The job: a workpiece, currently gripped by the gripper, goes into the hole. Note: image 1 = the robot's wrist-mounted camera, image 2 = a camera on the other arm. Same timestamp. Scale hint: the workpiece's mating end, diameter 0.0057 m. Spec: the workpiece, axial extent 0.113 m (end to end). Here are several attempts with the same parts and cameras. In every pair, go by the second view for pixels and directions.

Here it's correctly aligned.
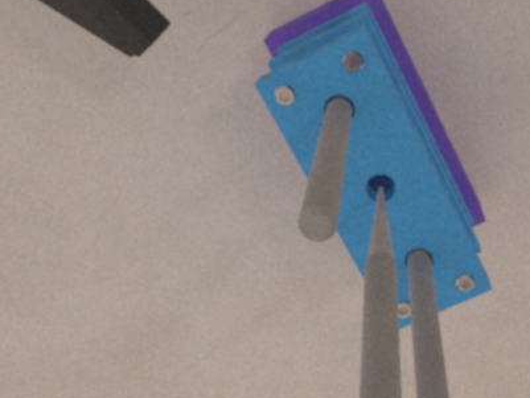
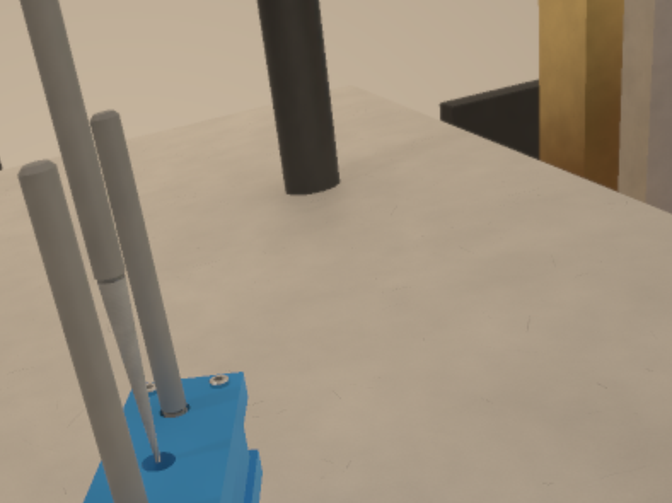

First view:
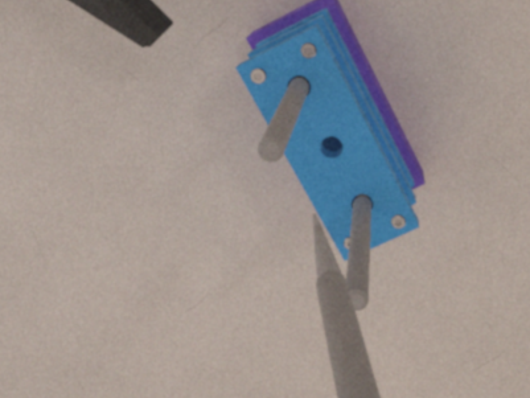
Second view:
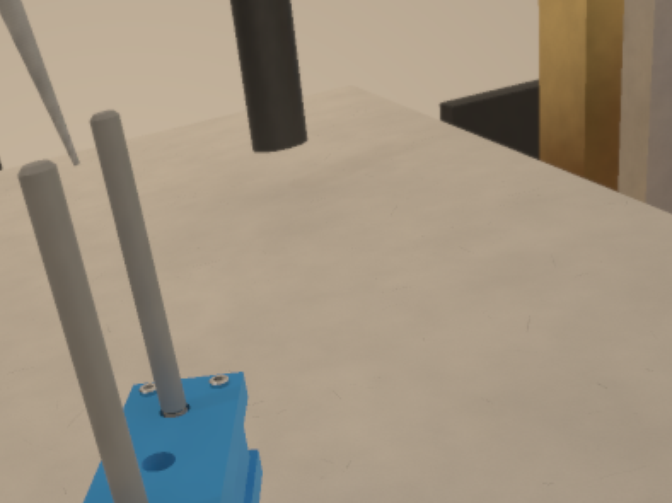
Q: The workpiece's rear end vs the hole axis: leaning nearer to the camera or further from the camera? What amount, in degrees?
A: 4.4° further
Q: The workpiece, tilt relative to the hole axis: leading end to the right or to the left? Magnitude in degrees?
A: 8.5° right
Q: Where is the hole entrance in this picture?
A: (158, 461)
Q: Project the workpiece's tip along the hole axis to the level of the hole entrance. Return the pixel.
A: (155, 466)

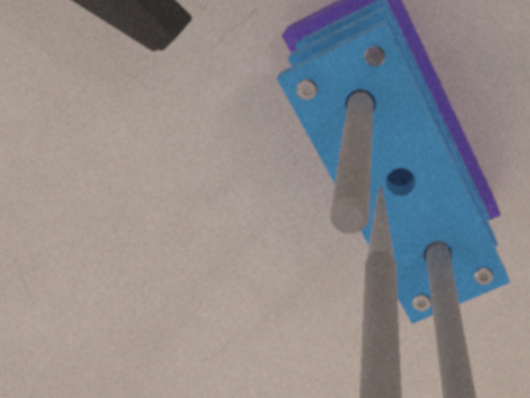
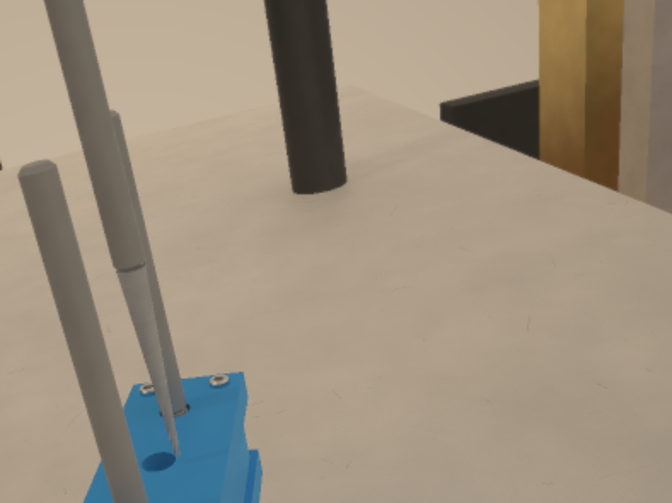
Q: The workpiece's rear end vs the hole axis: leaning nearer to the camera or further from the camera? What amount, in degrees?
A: 0.2° nearer
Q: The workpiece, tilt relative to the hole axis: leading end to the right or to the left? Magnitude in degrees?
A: 0.3° right
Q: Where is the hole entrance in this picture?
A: (158, 461)
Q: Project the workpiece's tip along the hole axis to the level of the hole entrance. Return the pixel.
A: (179, 463)

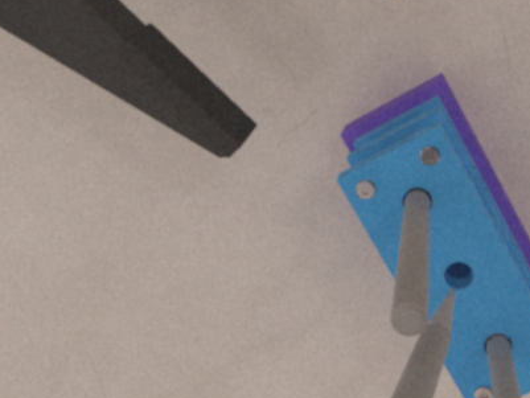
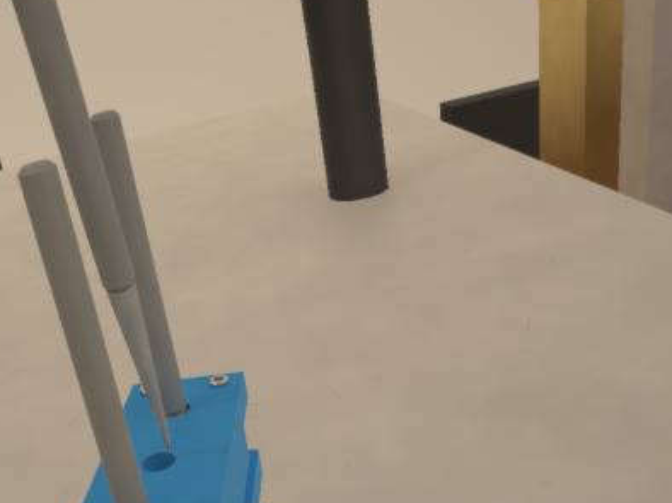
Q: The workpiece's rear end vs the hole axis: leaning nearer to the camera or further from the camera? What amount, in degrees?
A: 11.4° nearer
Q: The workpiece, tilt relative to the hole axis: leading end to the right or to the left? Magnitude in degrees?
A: 2.3° right
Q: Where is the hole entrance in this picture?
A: (158, 461)
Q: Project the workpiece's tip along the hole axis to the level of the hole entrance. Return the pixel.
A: (171, 455)

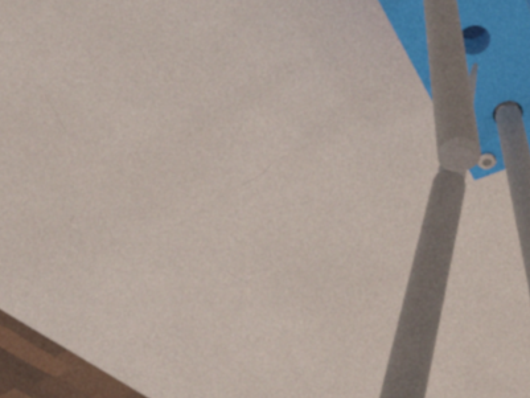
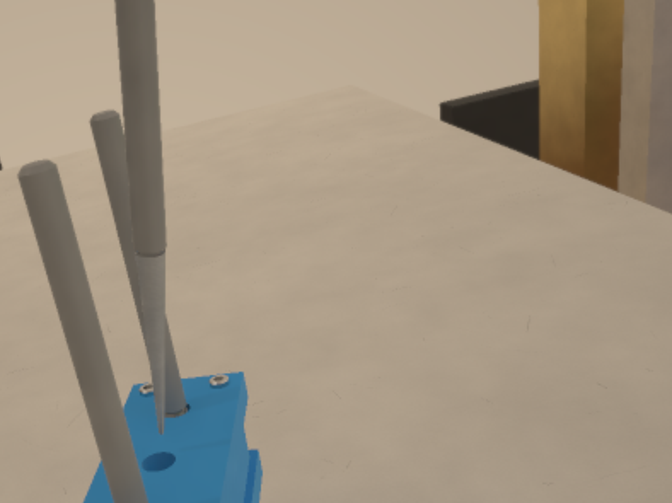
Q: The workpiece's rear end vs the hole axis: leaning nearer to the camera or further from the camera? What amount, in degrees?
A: 8.2° nearer
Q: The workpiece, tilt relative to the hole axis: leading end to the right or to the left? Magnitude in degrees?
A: 8.4° left
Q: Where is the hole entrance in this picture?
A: (158, 461)
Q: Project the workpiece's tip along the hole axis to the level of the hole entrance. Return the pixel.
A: (166, 453)
